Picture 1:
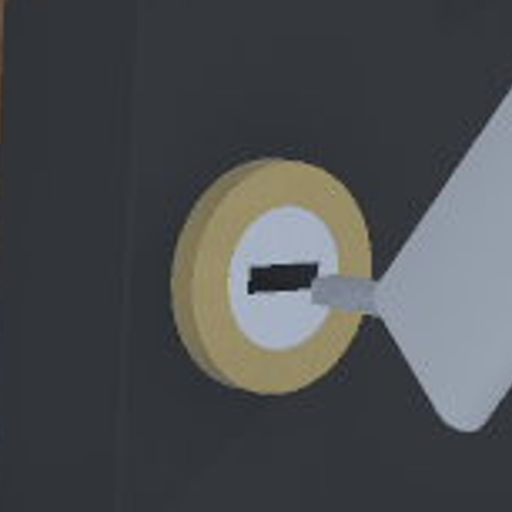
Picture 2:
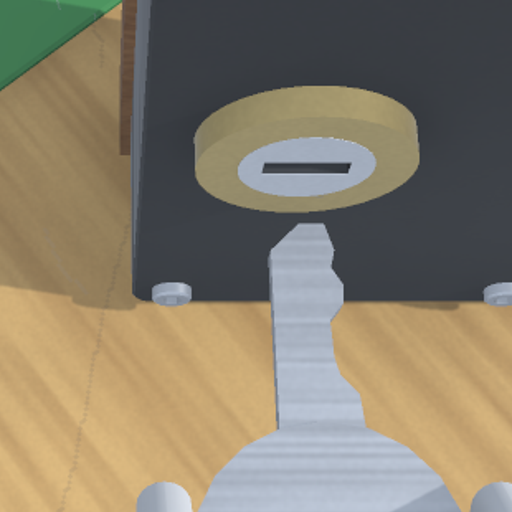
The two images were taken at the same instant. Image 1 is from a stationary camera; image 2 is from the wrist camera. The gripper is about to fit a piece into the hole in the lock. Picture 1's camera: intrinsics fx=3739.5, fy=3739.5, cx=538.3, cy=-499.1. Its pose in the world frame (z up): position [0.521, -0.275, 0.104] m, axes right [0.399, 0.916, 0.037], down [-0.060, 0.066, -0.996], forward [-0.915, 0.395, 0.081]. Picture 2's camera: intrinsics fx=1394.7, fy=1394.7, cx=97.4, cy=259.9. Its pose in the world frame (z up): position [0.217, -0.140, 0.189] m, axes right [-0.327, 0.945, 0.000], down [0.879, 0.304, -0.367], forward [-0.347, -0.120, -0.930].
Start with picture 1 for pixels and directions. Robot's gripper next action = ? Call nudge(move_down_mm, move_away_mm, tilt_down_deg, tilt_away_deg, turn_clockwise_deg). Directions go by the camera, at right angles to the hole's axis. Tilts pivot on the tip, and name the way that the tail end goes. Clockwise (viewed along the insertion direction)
nudge(-0.1, 0.0, 0, 0, 0)
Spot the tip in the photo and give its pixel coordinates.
(325, 286)
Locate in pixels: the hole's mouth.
(283, 277)
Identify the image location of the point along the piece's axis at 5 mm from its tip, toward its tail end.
(356, 292)
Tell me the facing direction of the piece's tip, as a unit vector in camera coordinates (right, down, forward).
[-0.68, 0.03, 0.74]
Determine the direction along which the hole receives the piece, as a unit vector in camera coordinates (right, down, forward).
[-0.68, 0.03, 0.74]
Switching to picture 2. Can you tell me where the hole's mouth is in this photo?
(306, 168)
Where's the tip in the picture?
(309, 227)
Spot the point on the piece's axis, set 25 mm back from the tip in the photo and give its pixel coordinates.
(323, 460)
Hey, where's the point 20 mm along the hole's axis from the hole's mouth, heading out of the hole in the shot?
(317, 345)
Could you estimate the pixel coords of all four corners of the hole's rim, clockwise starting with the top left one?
(264, 162), (352, 162), (347, 173), (261, 173)
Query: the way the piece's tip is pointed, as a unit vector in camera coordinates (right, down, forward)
[0.00, -0.93, 0.37]
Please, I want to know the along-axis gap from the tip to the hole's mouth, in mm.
6.9 mm
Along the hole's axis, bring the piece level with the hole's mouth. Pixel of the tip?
(306, 168)
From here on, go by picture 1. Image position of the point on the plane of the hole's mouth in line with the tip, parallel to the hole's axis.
(283, 278)
